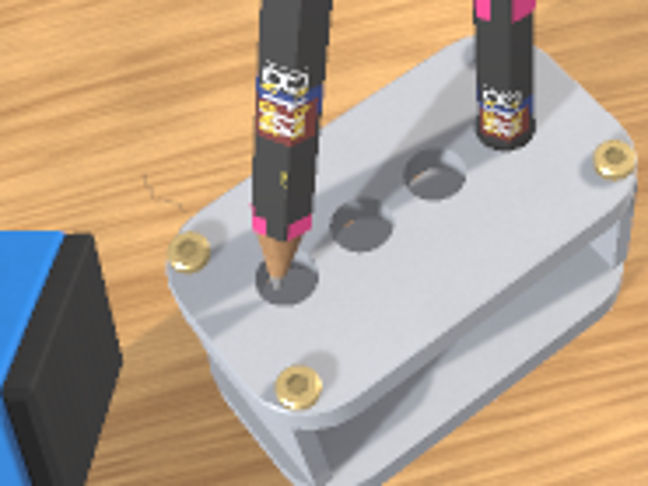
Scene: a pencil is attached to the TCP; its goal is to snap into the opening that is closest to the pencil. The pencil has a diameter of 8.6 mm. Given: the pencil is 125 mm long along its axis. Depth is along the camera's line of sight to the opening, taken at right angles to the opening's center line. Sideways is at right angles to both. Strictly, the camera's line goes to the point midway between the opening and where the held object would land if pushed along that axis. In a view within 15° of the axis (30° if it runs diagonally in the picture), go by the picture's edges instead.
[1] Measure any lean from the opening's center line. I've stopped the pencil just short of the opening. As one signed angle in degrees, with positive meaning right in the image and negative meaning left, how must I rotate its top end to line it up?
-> -13°

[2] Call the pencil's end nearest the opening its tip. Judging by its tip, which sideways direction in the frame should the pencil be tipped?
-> Right

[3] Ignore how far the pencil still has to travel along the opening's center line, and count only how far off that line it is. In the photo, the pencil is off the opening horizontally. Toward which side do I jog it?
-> The right side

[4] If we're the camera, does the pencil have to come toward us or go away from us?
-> away from us

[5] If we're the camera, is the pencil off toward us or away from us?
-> toward us

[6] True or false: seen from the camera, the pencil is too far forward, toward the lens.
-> True

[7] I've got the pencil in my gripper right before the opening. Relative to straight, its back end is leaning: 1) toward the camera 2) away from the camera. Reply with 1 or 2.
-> 2

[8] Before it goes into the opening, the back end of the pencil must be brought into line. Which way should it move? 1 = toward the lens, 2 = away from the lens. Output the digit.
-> 1

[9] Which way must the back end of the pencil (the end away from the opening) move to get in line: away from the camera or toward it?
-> Toward it
